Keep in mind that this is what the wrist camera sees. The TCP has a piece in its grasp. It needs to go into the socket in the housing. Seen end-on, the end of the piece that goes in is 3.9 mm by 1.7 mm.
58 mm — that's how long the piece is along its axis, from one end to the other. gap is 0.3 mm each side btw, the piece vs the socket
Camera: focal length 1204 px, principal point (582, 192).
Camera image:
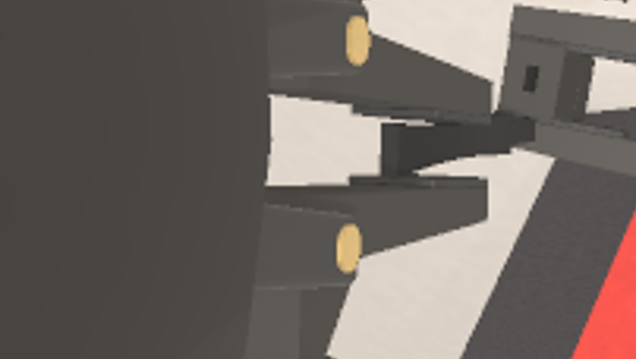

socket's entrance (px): (531, 78)
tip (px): (530, 128)
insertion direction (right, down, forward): [0.23, -0.04, 0.97]
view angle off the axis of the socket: 16°
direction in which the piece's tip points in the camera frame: [0.26, -0.10, 0.96]
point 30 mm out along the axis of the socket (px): (475, 68)
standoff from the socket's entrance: 0.6 mm
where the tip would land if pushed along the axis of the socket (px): (531, 129)
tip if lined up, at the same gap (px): (530, 78)

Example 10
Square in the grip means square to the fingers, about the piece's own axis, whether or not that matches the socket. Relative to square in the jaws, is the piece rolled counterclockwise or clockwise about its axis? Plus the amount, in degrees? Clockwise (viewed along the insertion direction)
Can't tell exactly from this view: somewhere between 20° clockwise and 13° counterclockwise. I'd look again from closer, or from another side.

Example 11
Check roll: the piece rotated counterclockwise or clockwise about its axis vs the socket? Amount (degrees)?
Hard to tell from this view: somewhere between 18° clockwise and 15° counterclockwise. I'd look again from closer, or from another side.

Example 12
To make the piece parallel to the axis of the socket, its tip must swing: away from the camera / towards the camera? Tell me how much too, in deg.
2° away

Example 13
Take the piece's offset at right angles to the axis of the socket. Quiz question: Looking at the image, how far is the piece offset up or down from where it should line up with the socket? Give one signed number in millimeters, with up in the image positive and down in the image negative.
-8.4 mm

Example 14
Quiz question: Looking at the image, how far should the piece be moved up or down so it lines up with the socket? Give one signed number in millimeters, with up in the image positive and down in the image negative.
+8.4 mm

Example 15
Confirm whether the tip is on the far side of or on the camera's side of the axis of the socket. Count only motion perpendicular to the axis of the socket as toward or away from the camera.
camera's side

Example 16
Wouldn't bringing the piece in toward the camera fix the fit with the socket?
No
